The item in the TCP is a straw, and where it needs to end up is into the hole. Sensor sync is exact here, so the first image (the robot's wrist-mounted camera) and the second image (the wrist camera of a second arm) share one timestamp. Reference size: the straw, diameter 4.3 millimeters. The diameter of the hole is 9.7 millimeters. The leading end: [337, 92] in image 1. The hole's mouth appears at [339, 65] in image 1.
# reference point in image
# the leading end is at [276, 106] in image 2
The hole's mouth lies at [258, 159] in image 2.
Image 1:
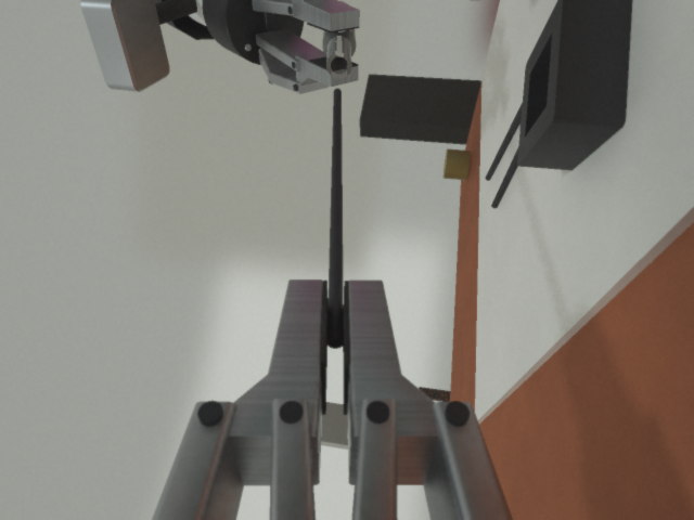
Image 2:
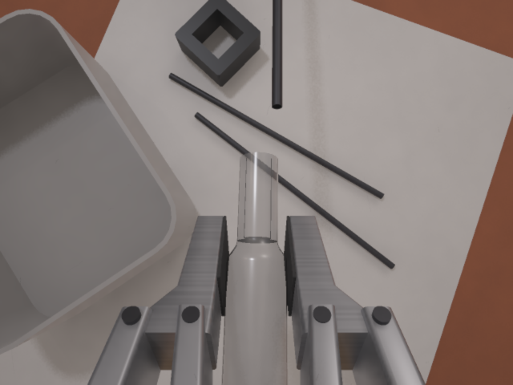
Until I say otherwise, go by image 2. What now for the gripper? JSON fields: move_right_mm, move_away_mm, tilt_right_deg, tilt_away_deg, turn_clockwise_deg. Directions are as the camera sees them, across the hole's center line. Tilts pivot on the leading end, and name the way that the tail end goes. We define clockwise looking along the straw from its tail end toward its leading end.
{"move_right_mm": -6.7, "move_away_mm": 0.7, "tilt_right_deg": 0, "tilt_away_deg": 0, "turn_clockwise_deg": 0}
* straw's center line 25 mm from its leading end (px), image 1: [337, 111]
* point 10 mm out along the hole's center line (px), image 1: [339, 71]
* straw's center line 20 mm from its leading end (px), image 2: [277, 62]
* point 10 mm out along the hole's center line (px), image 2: [259, 135]
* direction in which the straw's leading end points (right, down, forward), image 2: [-0.02, 0.97, -0.26]
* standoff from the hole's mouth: 21.8 mm
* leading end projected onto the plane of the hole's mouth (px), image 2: [276, 158]
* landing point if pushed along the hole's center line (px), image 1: [337, 77]
